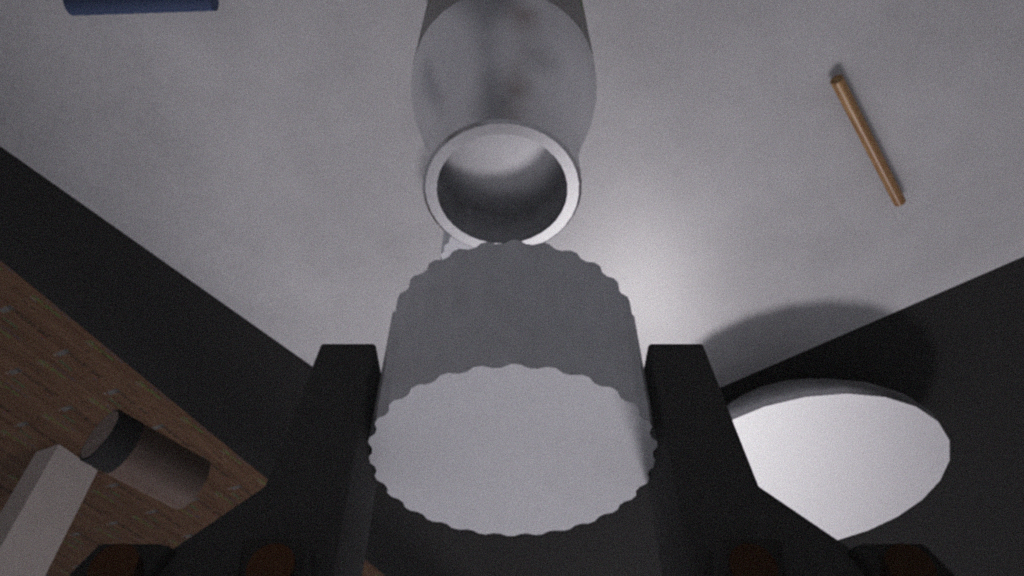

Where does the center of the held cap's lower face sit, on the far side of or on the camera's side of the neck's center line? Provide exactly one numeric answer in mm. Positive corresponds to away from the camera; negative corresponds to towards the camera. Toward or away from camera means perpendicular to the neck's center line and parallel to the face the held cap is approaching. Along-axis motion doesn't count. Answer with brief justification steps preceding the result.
Leading end at (513, 336), neck at (502, 192)
Gap along the axis ≈ 38.6 mm
Pushed straight on, it lands at (512, 189)
Its miss has a component of 2.7 px towards the camera
Scale that way ≈ 4.39 px/mm
Offset = 2.7 / 4.39 = 0.6 mm
Answer: -0.6
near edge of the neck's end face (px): (502, 123)
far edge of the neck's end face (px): (502, 251)
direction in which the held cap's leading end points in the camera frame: [0.00, -0.66, 0.75]
